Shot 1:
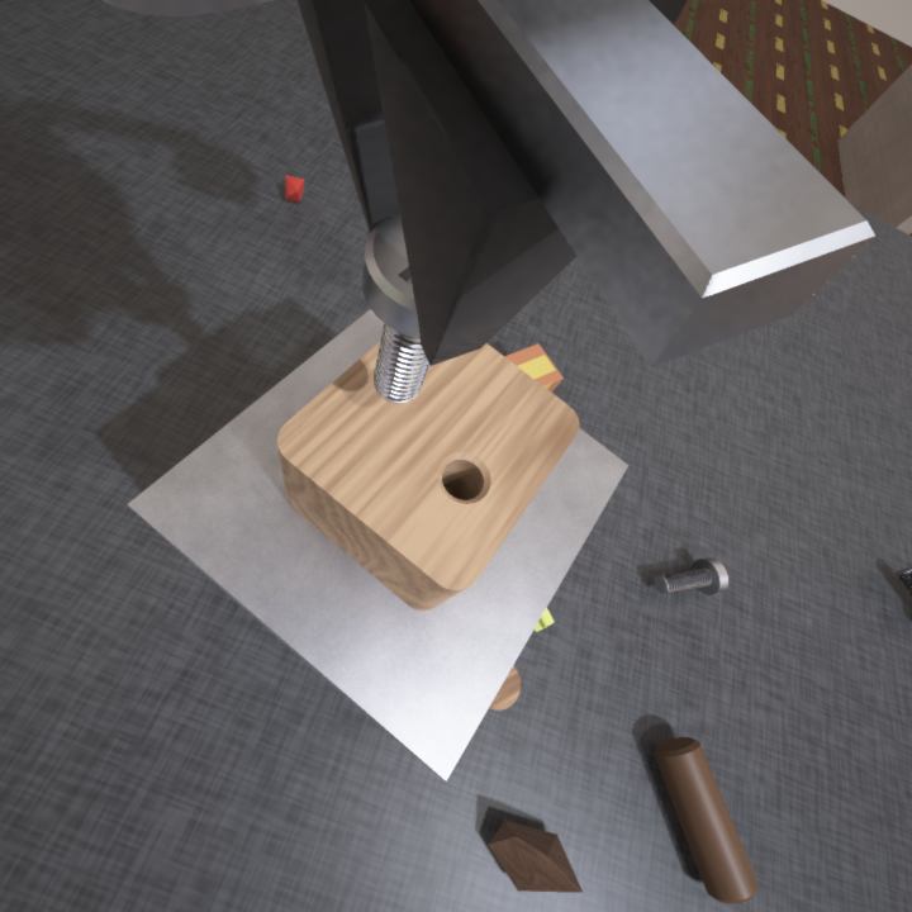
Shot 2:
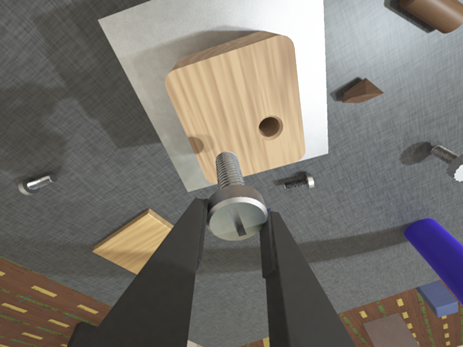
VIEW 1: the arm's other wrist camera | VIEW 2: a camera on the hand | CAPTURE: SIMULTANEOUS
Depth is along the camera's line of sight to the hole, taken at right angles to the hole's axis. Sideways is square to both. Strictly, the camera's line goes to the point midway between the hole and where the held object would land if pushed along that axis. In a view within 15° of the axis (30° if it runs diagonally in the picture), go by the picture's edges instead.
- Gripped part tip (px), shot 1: [396, 383]
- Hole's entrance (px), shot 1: [464, 477]
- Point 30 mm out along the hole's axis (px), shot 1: [500, 428]
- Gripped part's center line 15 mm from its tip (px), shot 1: [406, 348]
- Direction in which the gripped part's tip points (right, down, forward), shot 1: [-0.24, 0.39, 0.89]
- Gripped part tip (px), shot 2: [226, 160]
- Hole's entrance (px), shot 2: [269, 128]
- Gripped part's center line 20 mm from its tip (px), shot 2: [231, 184]
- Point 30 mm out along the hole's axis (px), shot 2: [283, 154]
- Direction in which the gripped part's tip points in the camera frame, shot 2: [-0.11, -0.58, 0.80]
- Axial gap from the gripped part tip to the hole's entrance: 19.2 mm
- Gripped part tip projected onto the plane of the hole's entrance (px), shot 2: [224, 143]
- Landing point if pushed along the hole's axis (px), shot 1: [386, 420]
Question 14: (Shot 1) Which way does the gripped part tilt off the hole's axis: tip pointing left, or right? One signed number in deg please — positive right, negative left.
-1
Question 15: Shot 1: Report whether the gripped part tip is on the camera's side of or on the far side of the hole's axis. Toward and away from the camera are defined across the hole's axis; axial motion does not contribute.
Far side
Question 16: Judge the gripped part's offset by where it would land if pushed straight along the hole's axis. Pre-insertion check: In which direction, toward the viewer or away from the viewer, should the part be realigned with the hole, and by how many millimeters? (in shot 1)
Toward the viewer, 5.9 mm
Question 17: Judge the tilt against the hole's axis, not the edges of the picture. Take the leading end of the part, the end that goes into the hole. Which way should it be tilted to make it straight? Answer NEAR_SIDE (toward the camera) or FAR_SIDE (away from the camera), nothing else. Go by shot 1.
NEAR_SIDE
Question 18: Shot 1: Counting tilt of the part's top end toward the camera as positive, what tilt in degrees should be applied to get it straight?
-2°
